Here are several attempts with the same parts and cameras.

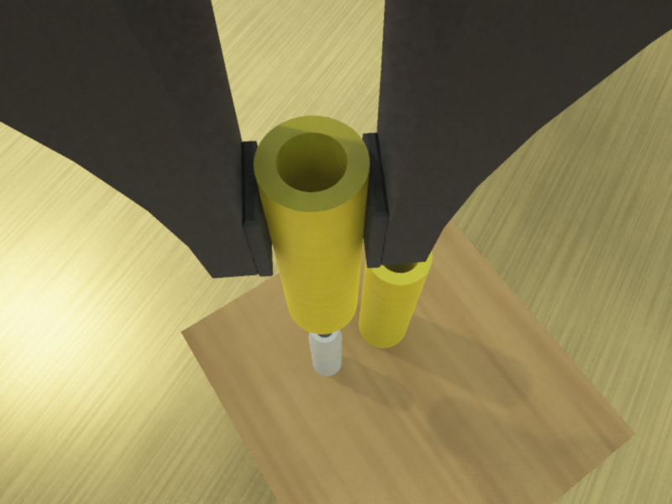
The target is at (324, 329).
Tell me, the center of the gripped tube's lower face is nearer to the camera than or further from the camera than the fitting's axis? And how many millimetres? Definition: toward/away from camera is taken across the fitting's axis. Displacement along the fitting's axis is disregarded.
0.0 mm
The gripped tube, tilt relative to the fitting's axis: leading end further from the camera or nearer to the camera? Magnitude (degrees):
0°
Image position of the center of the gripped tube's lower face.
(322, 301)
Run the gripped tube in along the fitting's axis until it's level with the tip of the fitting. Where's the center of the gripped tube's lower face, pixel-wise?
(324, 329)

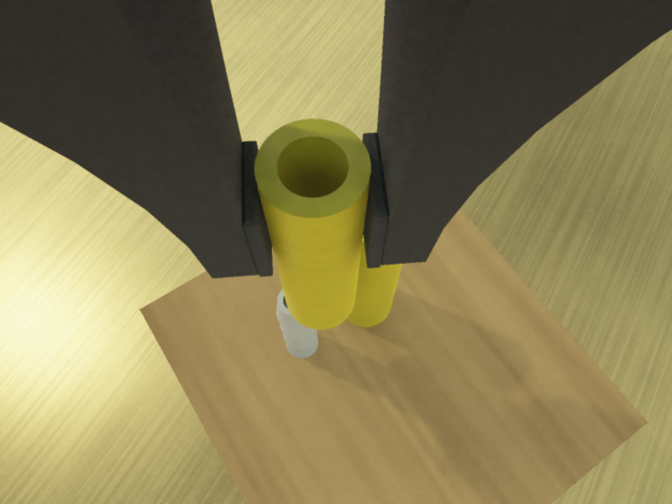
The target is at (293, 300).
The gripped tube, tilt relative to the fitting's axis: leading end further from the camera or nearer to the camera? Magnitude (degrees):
Further, 2°
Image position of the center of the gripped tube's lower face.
(320, 296)
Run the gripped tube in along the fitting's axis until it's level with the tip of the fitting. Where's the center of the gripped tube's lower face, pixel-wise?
(320, 297)

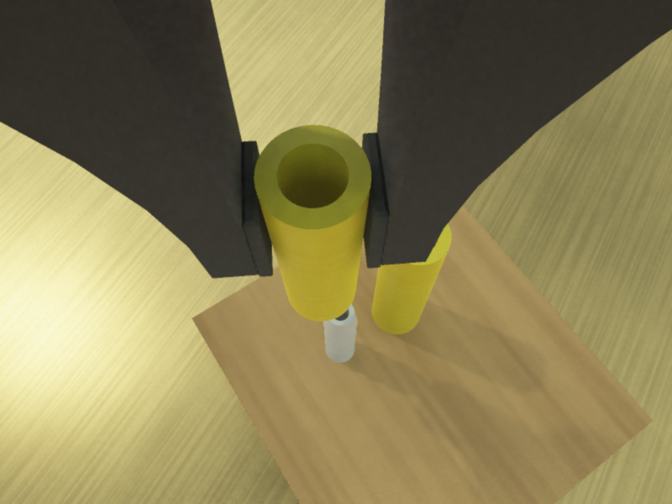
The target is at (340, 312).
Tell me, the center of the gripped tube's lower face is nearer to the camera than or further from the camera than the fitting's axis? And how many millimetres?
0.0 mm
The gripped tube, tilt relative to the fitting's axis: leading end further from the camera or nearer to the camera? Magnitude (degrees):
Further, 6°
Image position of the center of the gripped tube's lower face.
(321, 288)
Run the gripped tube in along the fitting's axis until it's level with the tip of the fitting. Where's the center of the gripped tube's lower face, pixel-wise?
(323, 313)

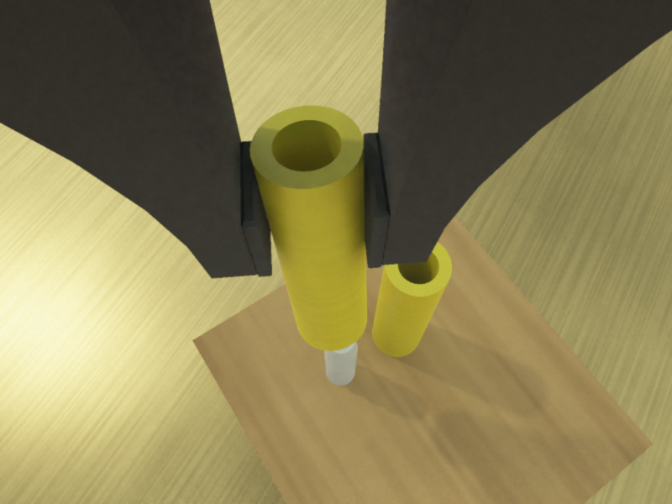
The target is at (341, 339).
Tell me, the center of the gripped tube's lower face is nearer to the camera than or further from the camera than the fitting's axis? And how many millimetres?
Nearer, 0.9 mm
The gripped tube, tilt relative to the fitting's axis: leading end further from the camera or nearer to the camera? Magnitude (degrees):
Nearer, 8°
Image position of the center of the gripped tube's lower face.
(331, 318)
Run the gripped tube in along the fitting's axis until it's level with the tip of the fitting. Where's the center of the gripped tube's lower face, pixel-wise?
(332, 344)

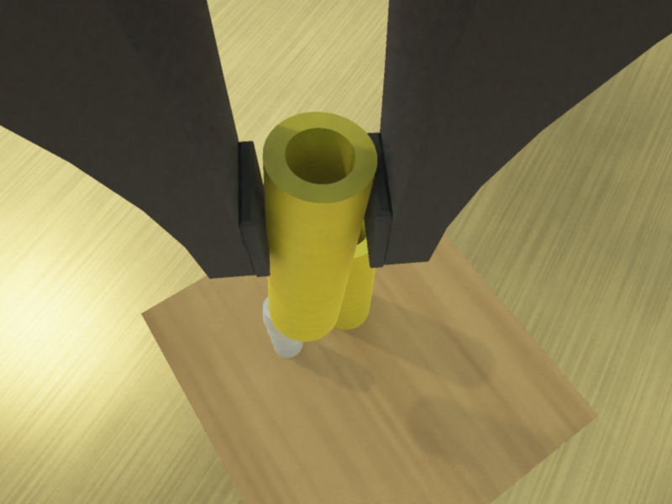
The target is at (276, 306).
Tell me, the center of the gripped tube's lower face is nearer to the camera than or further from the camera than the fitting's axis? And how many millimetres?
Nearer, 6.9 mm
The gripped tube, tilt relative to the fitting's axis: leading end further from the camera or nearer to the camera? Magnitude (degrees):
Nearer, 2°
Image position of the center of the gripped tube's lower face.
(304, 308)
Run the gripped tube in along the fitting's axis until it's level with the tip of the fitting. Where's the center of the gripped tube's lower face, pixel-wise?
(308, 331)

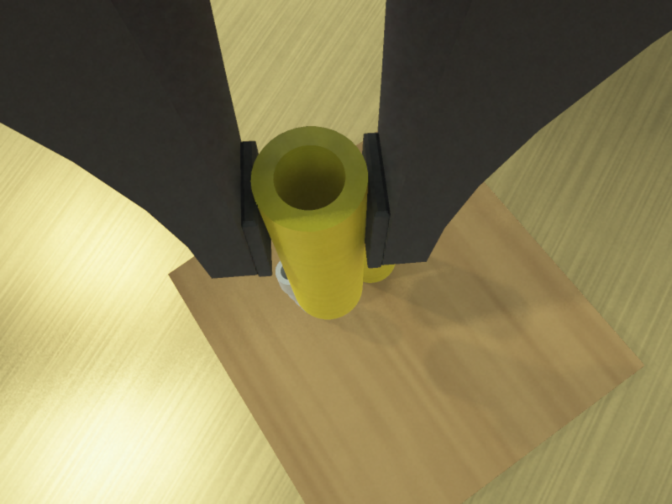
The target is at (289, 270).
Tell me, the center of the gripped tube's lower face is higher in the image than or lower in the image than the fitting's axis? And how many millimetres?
Lower, 4.9 mm
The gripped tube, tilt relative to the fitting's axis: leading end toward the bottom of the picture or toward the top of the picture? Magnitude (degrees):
Down, 2°
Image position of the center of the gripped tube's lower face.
(328, 286)
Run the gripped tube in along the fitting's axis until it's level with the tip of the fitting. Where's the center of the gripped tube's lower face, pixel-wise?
(333, 293)

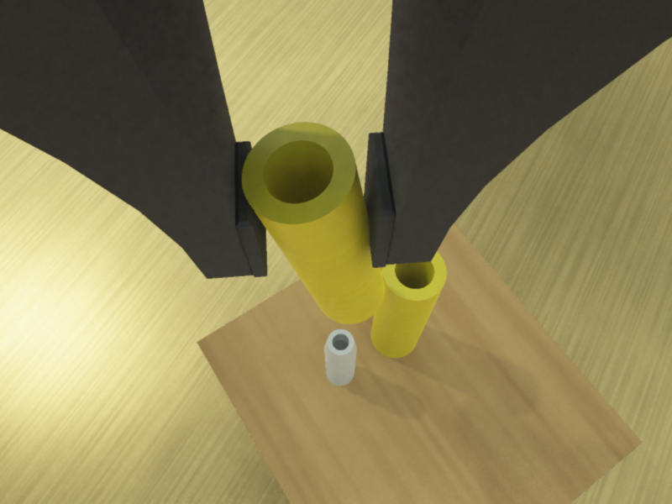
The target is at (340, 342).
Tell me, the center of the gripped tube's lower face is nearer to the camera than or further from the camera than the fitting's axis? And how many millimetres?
Further, 3.5 mm
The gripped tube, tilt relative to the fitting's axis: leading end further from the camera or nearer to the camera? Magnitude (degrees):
Further, 4°
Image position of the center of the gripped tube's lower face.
(350, 290)
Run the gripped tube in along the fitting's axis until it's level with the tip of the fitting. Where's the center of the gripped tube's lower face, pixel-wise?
(348, 326)
